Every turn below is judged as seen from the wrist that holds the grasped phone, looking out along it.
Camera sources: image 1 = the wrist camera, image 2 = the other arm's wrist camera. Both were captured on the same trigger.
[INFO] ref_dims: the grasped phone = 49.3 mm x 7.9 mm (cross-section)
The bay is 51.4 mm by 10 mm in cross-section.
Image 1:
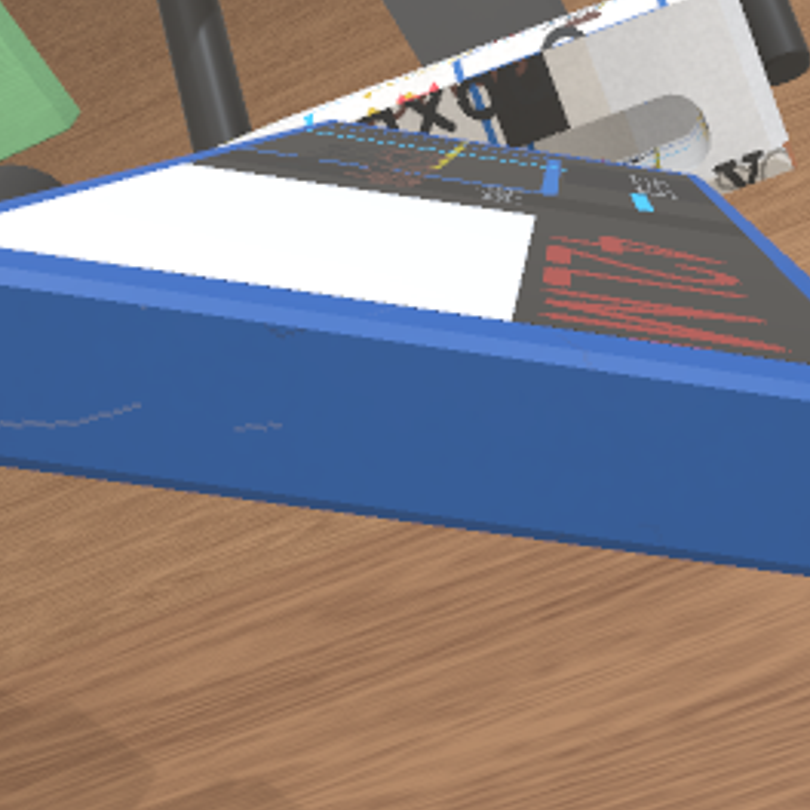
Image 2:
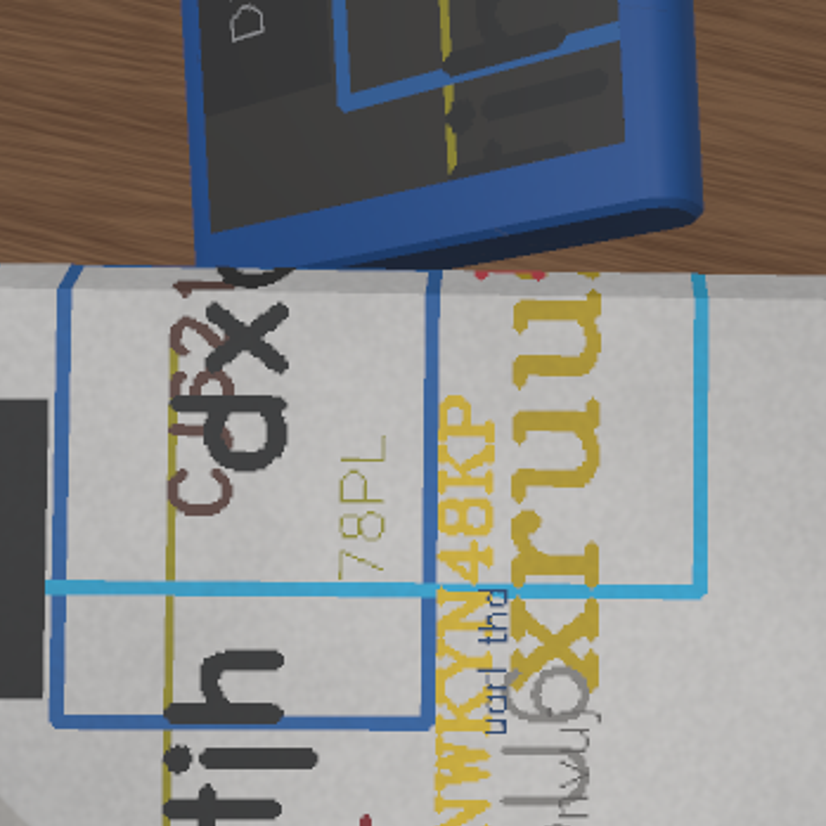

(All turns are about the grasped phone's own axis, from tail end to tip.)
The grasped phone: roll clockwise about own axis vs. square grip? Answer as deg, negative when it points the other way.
8
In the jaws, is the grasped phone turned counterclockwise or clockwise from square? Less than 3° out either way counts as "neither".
Clockwise
